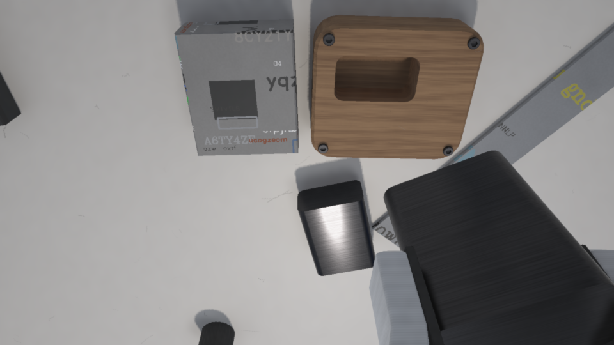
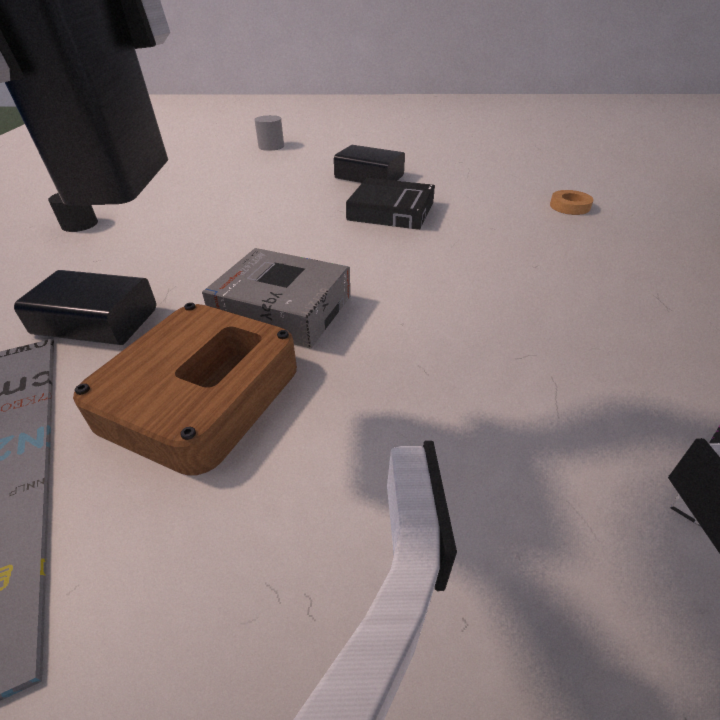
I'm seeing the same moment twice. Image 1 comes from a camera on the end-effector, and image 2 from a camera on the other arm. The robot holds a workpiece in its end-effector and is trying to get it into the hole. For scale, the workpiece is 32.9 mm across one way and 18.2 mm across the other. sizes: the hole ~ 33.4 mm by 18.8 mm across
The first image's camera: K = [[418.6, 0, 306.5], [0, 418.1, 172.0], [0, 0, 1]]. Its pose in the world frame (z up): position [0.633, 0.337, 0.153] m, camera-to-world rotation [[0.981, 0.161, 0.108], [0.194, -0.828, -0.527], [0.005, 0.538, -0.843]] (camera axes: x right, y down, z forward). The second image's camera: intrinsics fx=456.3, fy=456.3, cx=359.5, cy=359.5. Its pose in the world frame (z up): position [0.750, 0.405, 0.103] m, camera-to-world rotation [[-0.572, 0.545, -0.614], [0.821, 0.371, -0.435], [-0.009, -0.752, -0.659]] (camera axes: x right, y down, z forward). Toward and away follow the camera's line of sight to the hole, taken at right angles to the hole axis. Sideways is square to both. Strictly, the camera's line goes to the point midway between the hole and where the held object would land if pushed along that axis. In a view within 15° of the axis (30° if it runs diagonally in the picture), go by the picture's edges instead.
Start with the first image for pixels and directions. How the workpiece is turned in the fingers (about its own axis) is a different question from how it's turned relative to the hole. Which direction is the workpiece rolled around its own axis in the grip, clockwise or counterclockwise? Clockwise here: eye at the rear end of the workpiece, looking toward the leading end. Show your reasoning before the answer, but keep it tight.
Across its leading end, its midline runs from (389, 214) to (507, 173)
Square in the fingers, that would run from (387, 194) to (505, 194)
So it's rolled about 25° counterclockwise
Answer: Counterclockwise
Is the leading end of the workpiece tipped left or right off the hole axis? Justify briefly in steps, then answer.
Leading end at (446, 194)
30 mm back along its center line: (491, 276)
If it were straight, that would be at (487, 275)
The difference has a component of 4.3 px right
At about 4.87 px/mm, that's 4.3 / 4.87 = 0.9 mm
Its rear end leans asin(0.9 / 30) = 2° that way, so its leading end points left
Answer: Left
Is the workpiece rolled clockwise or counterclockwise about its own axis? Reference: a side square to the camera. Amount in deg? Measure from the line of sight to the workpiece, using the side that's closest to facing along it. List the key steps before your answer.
Across its leading end, its midline runs from (389, 214) to (507, 173)
Square to the camera, that would run from (393, 220) to (504, 166)
So it's rolled about 9° clockwise
Answer: Clockwise, 9°
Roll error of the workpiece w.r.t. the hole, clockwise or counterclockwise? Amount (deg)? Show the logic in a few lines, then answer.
Across its leading end, its midline runs from (389, 214) to (507, 173)
Matched to the hole, that would run from (387, 194) to (505, 194)
So it's rolled about 25° counterclockwise
Answer: Counterclockwise, 25°
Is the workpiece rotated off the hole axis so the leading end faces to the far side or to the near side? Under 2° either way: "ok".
ok
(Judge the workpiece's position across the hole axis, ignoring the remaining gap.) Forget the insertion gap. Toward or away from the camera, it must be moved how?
Toward the camera
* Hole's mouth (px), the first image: (376, 79)
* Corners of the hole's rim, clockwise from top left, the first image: (336, 55), (421, 57), (413, 102), (333, 100)
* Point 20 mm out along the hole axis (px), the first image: (384, 99)
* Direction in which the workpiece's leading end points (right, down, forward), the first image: [-0.04, -0.54, 0.84]
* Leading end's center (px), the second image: (120, 178)
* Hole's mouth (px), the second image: (220, 354)
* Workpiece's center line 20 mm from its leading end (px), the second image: (88, 96)
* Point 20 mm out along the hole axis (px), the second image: (208, 311)
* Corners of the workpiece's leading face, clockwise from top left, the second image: (57, 205), (111, 157), (171, 156), (130, 204)
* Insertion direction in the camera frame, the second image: [0.01, 0.75, 0.66]
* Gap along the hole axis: 68.5 mm
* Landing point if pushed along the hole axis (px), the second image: (185, 365)
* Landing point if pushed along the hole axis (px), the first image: (399, 98)
